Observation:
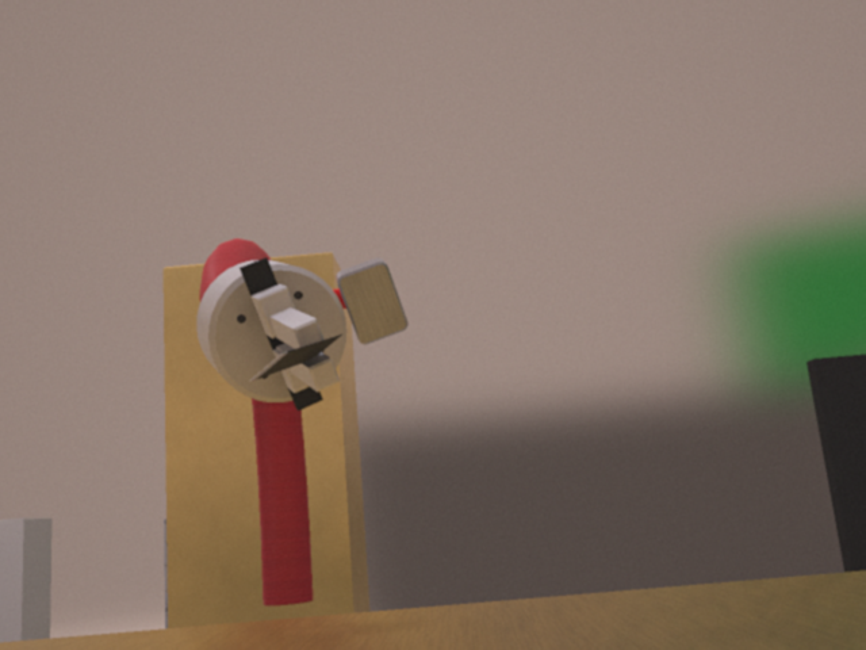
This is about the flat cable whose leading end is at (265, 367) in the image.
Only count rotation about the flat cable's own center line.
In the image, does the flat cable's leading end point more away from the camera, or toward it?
toward

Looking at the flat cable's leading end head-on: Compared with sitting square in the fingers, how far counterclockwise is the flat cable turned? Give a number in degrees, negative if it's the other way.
23.5
